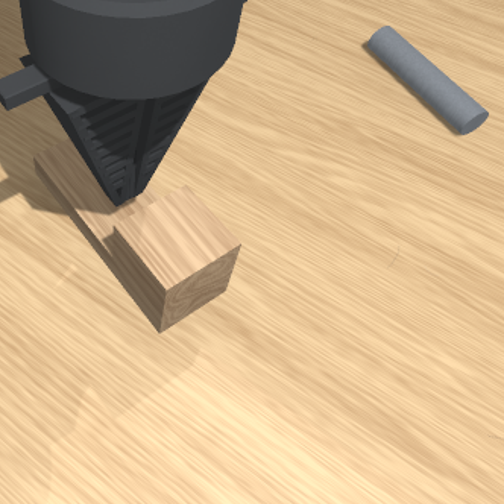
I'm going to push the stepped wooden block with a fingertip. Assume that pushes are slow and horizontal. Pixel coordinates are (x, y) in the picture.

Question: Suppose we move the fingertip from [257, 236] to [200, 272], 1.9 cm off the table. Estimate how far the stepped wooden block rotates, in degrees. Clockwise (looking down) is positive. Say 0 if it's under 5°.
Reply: 22
